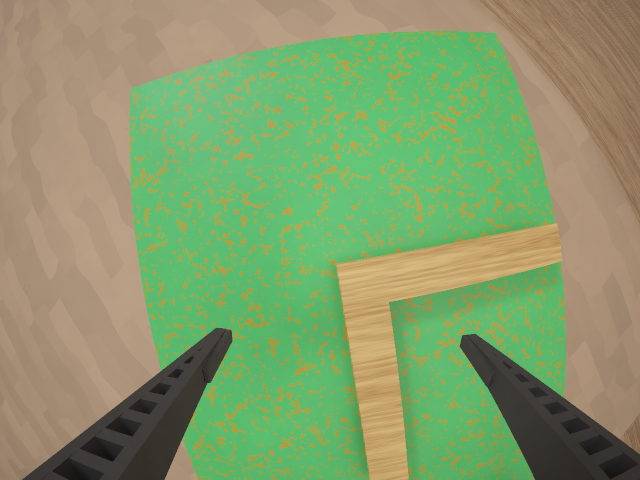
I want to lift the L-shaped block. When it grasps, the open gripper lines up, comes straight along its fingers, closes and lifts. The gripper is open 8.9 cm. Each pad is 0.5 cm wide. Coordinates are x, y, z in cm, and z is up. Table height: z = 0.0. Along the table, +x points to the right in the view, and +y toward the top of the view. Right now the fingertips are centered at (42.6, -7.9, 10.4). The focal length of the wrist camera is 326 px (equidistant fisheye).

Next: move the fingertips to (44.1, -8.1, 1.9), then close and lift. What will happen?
It's held firmly, and lifts cleanly.

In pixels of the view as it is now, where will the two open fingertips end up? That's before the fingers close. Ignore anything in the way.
(292, 306) and (430, 309)

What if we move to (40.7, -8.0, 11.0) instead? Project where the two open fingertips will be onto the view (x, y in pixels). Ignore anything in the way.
(180, 339) and (419, 352)

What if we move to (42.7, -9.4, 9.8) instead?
(239, 366) and (454, 370)
